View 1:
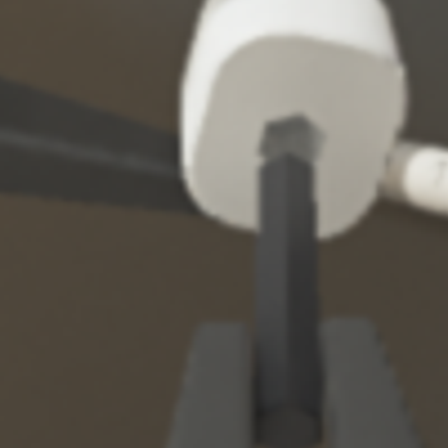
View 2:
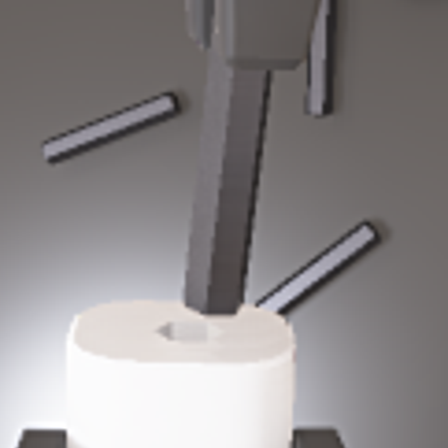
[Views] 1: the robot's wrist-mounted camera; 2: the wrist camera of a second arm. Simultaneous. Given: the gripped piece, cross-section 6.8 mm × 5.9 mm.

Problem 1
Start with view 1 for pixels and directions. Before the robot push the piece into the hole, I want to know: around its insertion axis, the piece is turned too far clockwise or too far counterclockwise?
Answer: Too far counterclockwise
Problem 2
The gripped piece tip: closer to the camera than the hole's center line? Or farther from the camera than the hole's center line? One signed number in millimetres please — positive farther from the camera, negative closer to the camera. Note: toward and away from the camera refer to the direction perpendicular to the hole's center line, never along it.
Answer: 2
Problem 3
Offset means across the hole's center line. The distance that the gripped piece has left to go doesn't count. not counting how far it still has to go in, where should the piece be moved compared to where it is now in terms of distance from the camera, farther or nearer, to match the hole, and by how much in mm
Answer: nearer, 2 mm
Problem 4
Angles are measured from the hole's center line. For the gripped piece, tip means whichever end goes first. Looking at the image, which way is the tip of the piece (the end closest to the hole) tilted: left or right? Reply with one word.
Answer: right
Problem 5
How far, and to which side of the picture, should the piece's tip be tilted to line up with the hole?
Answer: 4° to the left
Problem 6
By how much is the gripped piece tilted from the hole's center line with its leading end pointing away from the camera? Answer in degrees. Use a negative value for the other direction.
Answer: -3
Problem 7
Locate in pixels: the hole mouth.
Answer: (291, 144)
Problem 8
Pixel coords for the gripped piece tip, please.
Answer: (287, 177)
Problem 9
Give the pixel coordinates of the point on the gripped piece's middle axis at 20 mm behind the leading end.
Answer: (287, 297)
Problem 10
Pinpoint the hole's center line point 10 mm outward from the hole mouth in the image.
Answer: (298, 193)
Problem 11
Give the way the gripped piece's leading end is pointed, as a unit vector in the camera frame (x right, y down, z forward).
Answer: [0.03, -0.57, 0.82]
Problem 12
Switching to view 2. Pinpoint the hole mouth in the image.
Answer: (189, 331)
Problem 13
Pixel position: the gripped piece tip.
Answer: (212, 307)
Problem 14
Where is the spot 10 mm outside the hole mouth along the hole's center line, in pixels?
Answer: (191, 242)
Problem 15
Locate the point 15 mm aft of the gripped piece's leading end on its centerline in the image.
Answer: (228, 173)
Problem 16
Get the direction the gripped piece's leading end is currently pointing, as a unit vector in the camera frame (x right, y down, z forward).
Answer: [-0.09, 0.93, 0.35]
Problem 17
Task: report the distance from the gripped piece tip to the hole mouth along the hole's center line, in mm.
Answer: 3
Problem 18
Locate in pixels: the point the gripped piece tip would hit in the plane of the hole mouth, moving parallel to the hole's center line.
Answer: (211, 332)
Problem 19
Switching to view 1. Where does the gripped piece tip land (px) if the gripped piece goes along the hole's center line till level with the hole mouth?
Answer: (285, 163)
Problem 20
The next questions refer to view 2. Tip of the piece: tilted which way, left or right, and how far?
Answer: 5° to the left
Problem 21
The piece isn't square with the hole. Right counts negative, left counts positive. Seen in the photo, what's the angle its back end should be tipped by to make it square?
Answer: 5°
